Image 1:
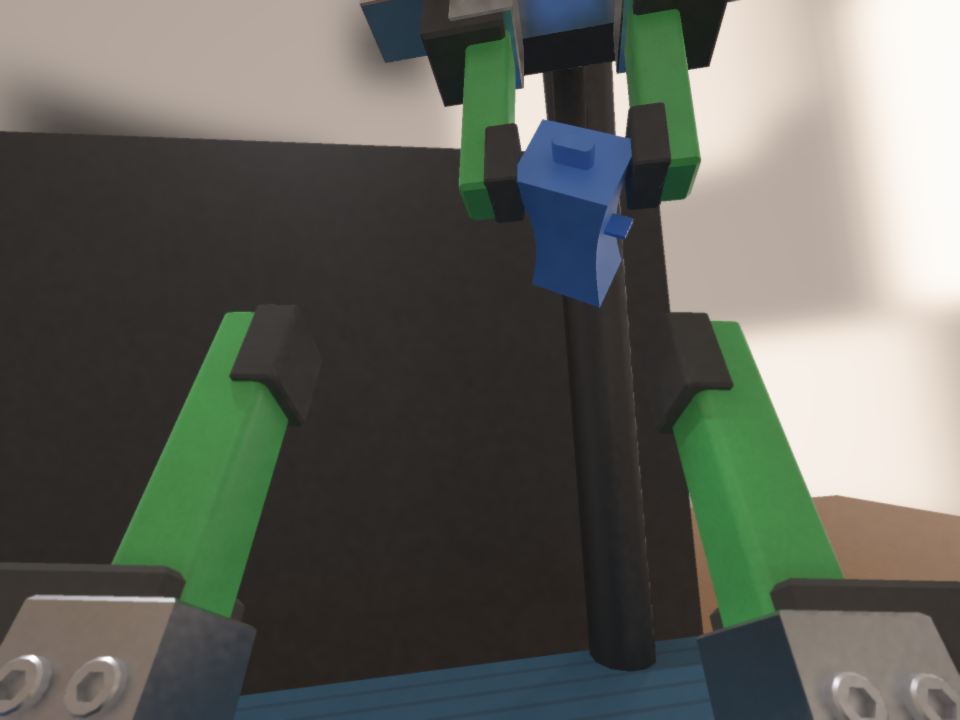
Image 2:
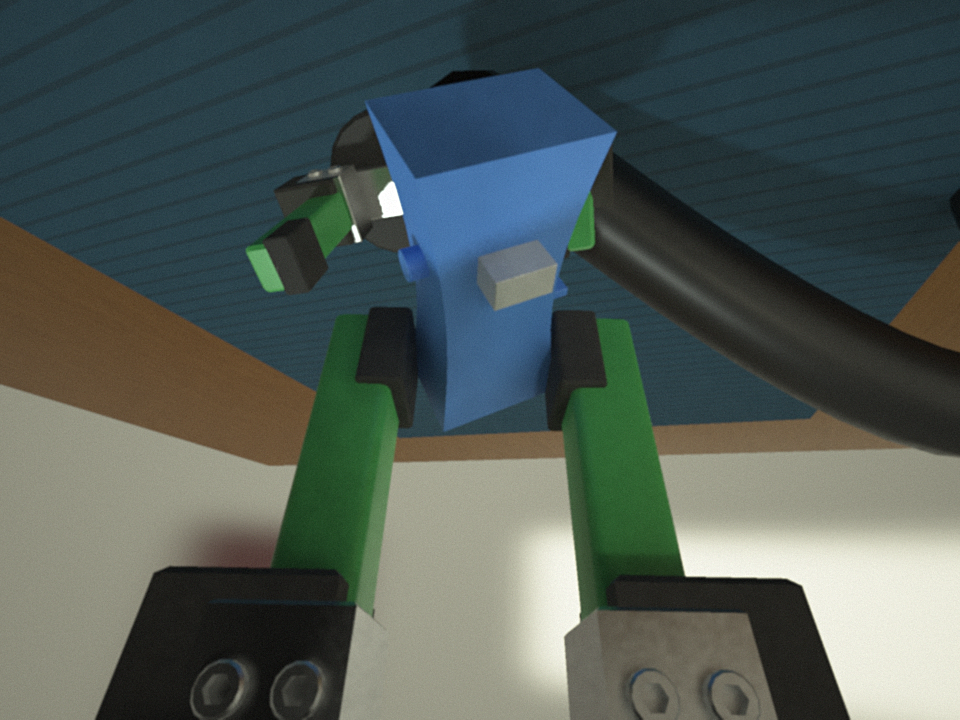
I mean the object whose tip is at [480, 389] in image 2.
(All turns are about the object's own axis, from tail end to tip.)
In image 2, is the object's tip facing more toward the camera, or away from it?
away

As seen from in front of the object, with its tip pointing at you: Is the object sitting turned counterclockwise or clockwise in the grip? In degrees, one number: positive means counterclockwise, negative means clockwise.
-25

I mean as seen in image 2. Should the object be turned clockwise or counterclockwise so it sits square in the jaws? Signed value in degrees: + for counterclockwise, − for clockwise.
-25
